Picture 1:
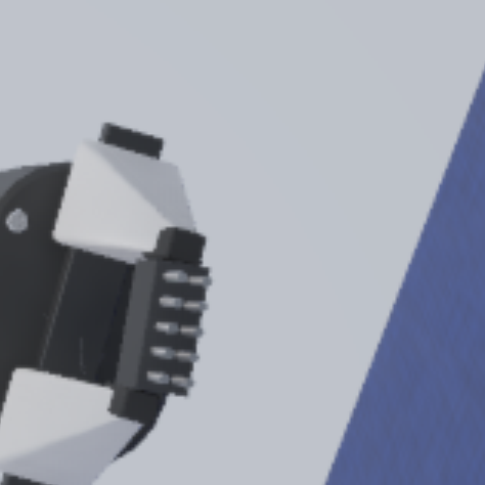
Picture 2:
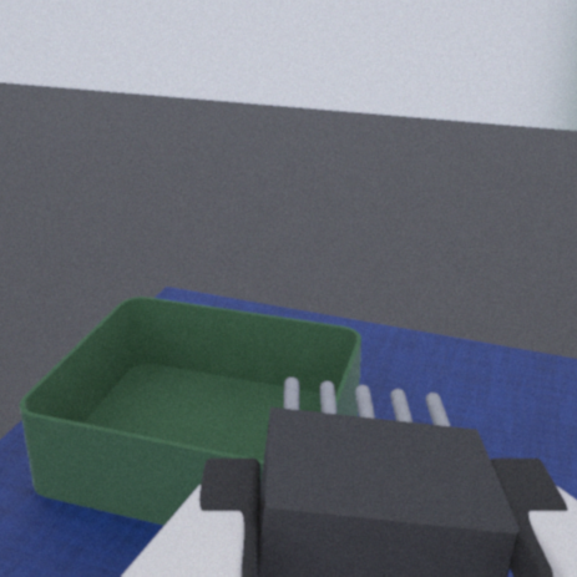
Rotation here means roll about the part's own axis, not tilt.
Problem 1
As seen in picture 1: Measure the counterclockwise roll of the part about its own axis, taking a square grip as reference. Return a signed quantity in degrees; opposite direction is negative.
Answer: 7
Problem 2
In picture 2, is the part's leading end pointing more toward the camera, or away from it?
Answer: Away
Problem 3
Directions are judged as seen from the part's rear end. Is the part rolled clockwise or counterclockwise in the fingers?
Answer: Clockwise
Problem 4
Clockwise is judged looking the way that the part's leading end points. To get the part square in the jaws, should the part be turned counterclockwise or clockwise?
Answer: Counterclockwise
